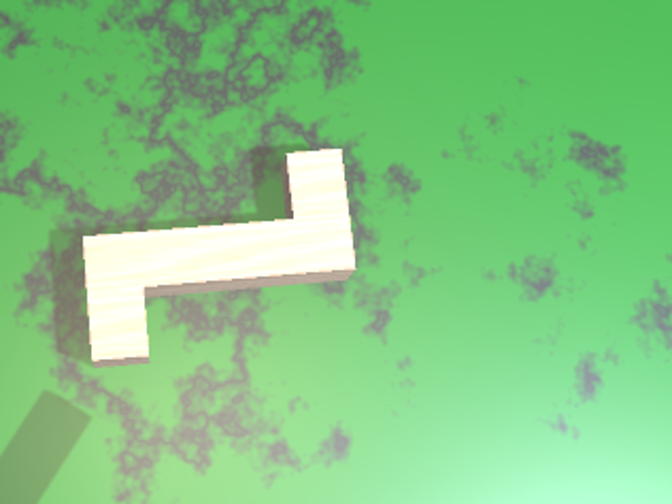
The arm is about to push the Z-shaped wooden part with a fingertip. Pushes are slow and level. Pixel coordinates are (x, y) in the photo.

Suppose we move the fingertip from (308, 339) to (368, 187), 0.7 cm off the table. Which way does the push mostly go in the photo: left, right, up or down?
up

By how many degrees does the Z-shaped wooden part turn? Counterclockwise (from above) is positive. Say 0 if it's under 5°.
21
